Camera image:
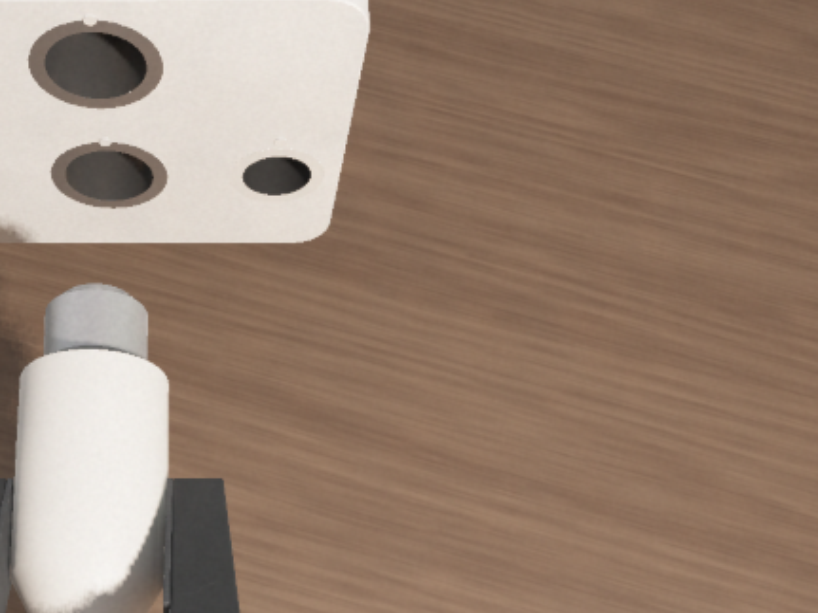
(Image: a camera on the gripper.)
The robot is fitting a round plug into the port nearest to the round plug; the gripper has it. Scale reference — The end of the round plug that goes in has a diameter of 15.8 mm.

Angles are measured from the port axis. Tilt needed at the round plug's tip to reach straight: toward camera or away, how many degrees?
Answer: Toward, 2°
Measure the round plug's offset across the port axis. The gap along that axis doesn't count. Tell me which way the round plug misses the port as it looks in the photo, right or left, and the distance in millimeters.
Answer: Right, 1.1 millimeters
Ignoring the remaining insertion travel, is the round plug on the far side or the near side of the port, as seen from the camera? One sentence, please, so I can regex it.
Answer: It is on the far side.
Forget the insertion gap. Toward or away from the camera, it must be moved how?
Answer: Toward the camera
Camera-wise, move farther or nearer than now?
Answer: Nearer
